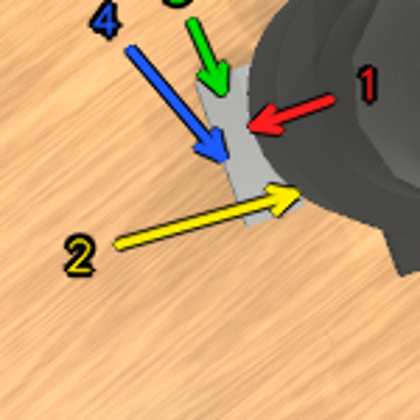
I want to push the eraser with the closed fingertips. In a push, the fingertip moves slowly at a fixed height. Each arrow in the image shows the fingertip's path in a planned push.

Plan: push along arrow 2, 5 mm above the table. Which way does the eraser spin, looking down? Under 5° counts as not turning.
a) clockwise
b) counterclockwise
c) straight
b
